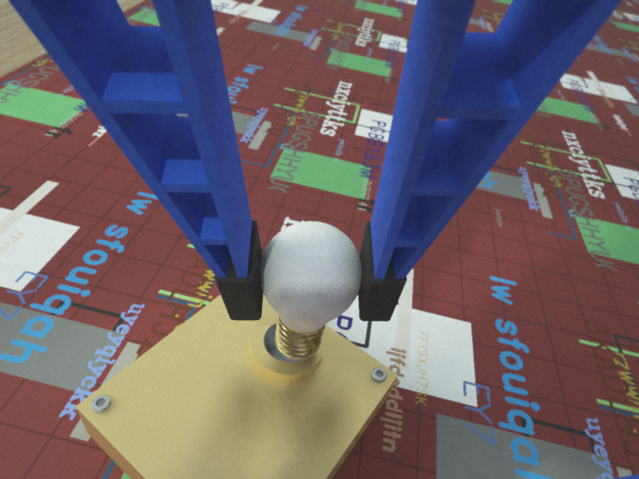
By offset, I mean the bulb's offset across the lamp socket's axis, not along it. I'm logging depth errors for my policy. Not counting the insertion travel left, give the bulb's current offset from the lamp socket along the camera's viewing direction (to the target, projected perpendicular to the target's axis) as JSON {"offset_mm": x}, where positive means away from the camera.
{"offset_mm": -1.8}

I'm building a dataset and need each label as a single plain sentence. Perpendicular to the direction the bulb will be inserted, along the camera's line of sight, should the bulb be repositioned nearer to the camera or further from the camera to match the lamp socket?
It should be repositioned further from the camera.

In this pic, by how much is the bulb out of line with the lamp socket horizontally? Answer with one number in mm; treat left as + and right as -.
-3.4 mm

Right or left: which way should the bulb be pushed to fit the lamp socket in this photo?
It should be pushed to the left.
